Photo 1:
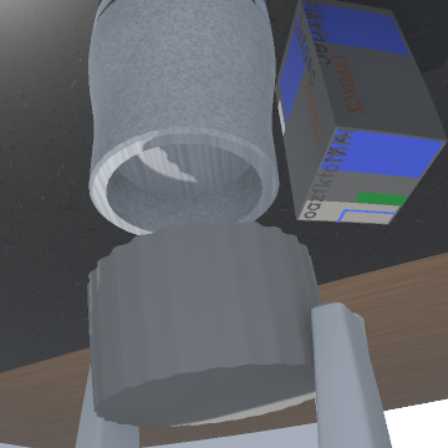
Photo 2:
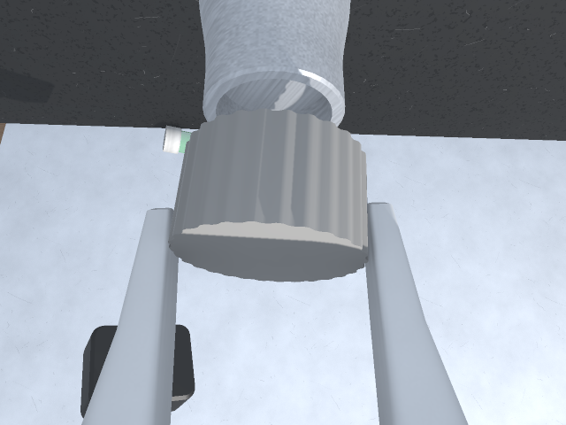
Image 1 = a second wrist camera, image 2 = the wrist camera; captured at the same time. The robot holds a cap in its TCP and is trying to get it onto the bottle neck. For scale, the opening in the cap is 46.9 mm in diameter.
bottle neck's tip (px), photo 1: (184, 194)
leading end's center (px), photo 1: (200, 281)
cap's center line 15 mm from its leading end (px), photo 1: (208, 342)
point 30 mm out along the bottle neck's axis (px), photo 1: (187, 309)
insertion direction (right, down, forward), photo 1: [-0.06, -0.94, 0.33]
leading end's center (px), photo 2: (275, 164)
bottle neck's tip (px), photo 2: (274, 116)
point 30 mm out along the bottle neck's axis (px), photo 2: (273, 202)
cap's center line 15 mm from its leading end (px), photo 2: (272, 211)
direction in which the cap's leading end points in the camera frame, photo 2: [0.06, -0.92, 0.39]
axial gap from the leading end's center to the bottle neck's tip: 20.6 mm
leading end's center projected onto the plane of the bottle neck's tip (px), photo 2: (276, 104)
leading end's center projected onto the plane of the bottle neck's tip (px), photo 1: (197, 207)

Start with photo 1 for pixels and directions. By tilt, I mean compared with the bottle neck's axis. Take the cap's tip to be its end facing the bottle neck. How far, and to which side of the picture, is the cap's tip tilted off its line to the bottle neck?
5° to the left

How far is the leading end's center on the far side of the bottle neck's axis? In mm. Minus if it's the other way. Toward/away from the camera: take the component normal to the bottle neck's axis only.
5.8

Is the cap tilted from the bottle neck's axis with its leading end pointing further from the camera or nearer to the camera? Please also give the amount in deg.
0°

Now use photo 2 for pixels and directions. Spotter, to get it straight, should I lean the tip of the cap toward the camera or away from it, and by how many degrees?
Toward the camera, 3°

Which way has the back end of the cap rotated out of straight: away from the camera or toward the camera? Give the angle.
Toward the camera, 3°

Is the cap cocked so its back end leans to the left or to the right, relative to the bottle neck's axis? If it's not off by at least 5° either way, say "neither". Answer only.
neither

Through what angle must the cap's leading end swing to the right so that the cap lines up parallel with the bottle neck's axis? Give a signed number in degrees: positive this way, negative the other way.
-4
